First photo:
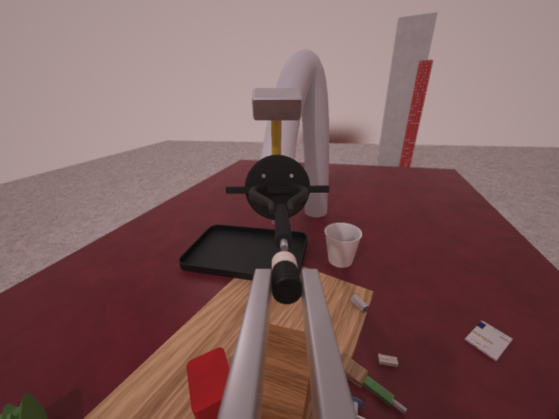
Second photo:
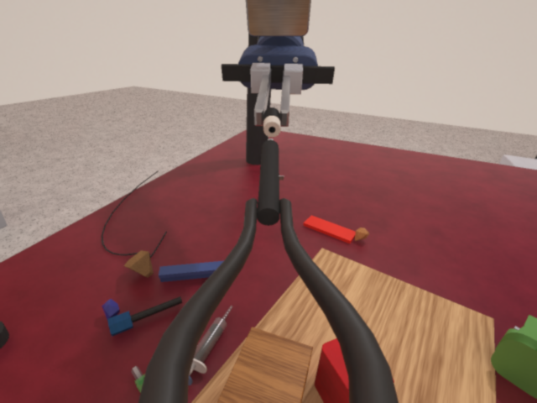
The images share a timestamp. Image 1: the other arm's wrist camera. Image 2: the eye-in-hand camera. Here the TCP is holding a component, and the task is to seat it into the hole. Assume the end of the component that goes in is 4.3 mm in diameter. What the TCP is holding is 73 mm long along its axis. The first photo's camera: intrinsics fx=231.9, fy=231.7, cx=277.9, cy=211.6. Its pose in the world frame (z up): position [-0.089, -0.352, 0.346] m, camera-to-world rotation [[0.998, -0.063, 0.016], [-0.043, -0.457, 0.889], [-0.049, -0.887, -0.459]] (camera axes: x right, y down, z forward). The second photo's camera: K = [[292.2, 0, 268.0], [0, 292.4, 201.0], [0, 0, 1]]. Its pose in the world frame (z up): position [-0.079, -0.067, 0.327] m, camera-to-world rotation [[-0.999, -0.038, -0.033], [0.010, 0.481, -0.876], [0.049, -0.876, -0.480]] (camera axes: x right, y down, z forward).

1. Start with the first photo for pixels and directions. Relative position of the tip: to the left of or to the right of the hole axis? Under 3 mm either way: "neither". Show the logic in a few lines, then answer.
Tip at (284, 248), hole at (283, 262)
Gap along the axis ≈ 15.7 mm
Pushed straight in, it lands at (286, 262)
Its miss has a component of 2.3 px right
Scale that way ≈ 2.09 px/mm
Offset = 2.3 / 2.09 = 1.1 mm
Answer: neither
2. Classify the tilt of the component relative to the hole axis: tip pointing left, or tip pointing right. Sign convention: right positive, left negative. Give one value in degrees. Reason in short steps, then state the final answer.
Tip at (284, 248)
50 mm back along its center line: (281, 218)
If it were straight, that would be at (280, 220)
The difference has a component of 1.6 px right
At about 1.33 px/mm, that's 1.6 / 1.33 = 1.2 mm
Its back end leans asin(1.2 / 50) = 1° that way, so its tip points left
Answer: -1
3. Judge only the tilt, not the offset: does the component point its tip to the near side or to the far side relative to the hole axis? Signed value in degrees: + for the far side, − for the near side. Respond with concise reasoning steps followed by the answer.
Tip at (284, 248)
50 mm back along its center line: (281, 218)
If it were straight, that would be at (280, 220)
The difference has a component of 2.2 px to the near side
At about 1.27 px/mm, that's 2.2 / 1.27 = 1.7 mm
Its back end leans asin(1.7 / 50) = 2° that way, so its tip points to the far side
Answer: 2
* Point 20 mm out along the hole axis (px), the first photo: (281, 245)
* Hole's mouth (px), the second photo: (272, 129)
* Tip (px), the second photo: (270, 141)
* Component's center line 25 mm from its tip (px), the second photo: (269, 161)
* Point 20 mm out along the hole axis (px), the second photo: (272, 144)
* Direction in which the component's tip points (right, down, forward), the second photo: [0.02, -0.62, 0.78]
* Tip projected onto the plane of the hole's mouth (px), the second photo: (270, 129)
